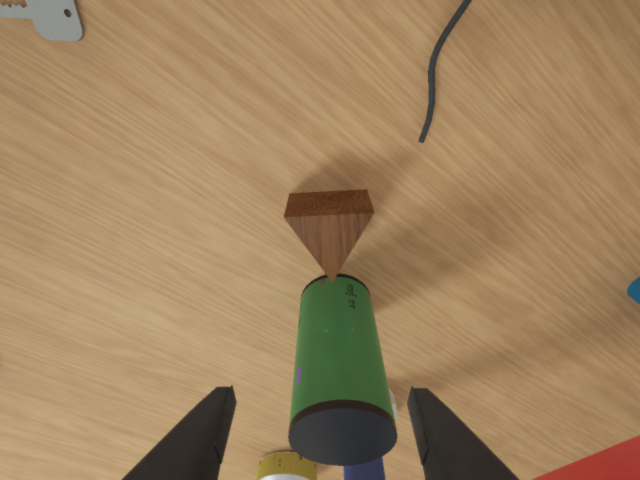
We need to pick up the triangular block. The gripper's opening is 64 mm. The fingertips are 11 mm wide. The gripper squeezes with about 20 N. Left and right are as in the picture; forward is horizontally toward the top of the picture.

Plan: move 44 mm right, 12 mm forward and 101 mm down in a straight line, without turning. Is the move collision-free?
Yes.
